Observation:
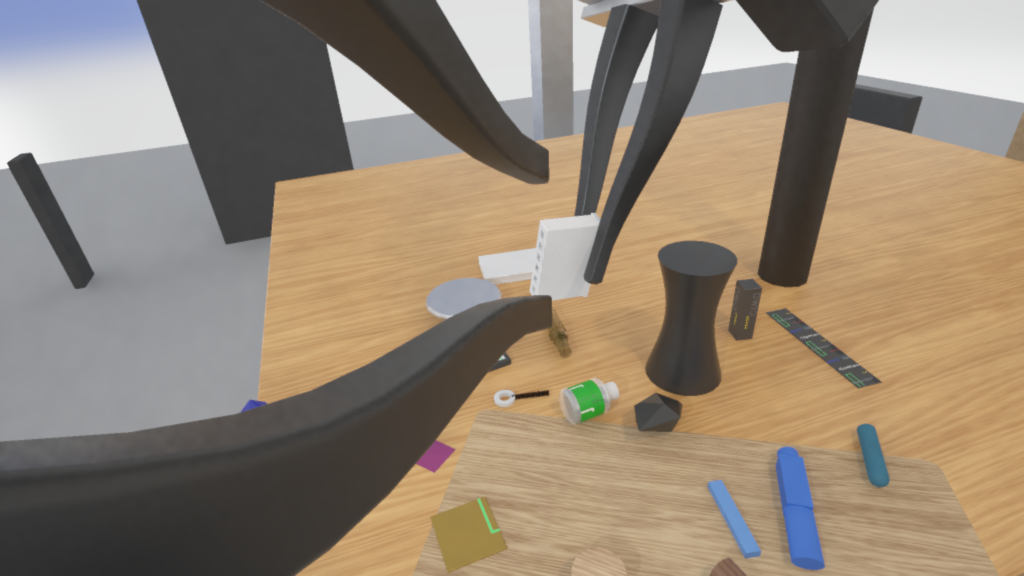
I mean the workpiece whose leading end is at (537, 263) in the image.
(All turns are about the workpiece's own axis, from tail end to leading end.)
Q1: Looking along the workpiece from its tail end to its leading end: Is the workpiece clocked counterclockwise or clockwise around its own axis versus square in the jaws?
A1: counterclockwise
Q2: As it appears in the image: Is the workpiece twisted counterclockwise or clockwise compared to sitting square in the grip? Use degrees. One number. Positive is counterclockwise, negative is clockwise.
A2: -19
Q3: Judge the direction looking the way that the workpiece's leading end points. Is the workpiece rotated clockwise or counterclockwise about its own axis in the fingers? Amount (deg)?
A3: counterclockwise, 19 degrees
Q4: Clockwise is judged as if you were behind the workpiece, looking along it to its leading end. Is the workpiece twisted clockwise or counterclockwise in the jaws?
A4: counterclockwise
